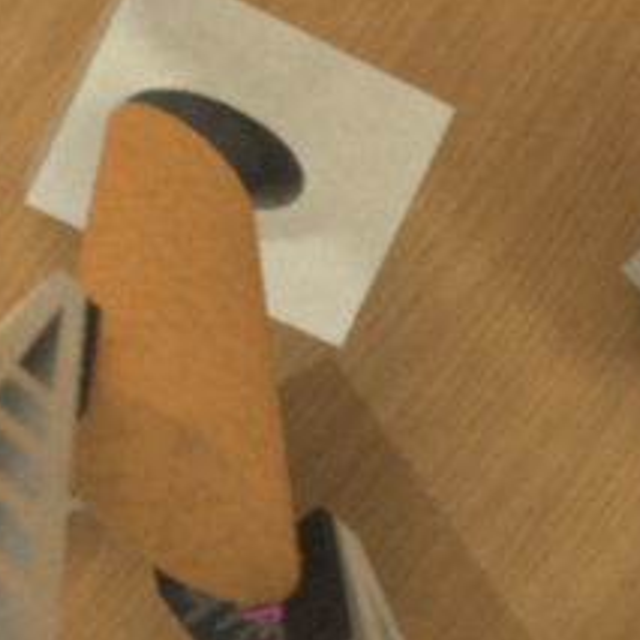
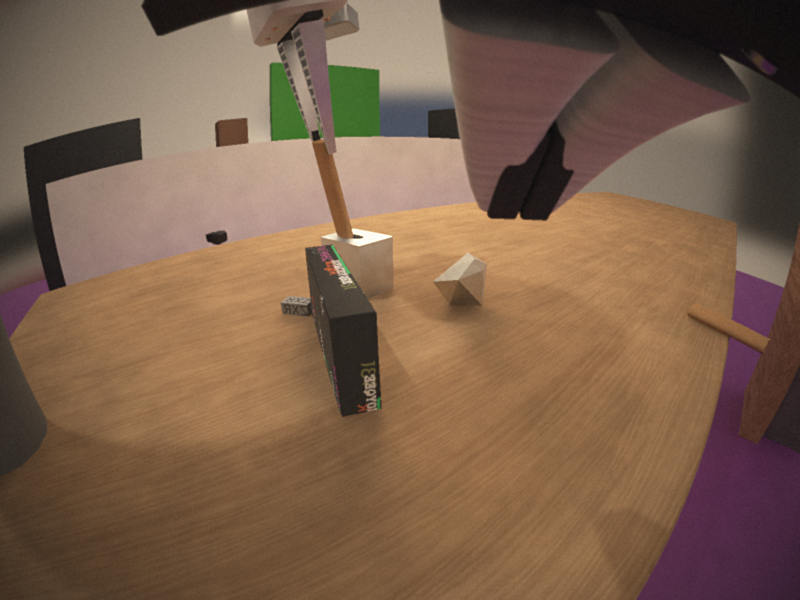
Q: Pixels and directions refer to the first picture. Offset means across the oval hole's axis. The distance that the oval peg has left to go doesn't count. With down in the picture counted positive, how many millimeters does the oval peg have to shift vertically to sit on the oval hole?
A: -3.7 mm
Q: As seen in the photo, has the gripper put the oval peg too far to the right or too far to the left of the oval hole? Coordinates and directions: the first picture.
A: It has put it too far to the left.
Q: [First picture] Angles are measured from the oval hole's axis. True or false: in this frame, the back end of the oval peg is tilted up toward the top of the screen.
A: False
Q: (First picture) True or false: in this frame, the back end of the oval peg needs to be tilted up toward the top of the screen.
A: True
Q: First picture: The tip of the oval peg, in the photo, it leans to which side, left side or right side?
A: right
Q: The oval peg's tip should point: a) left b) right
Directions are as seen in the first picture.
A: a
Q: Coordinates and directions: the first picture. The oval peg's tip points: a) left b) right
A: b
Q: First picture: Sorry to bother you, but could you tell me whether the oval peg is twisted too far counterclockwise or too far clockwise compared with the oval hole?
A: Clockwise
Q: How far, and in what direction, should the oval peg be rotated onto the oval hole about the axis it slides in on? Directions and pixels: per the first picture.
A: 19.3 degrees counterclockwise
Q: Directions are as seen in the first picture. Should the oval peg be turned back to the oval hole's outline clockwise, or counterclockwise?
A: counterclockwise
